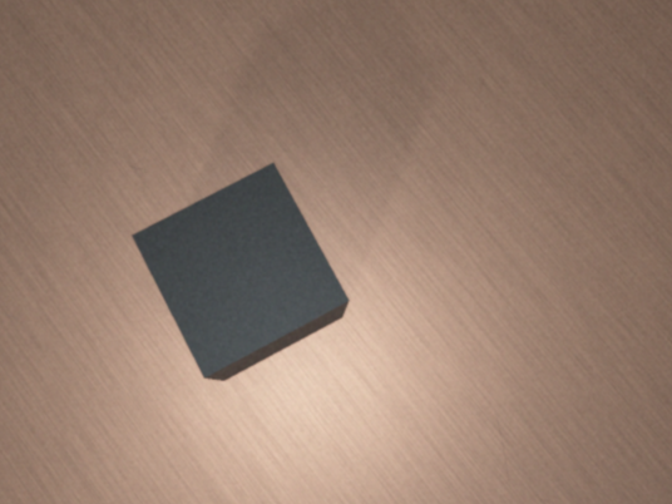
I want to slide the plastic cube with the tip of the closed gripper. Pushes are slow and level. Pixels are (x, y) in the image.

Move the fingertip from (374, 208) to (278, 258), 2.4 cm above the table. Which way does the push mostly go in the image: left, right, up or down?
left

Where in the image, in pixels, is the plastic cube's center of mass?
(246, 280)

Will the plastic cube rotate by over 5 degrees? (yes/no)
no
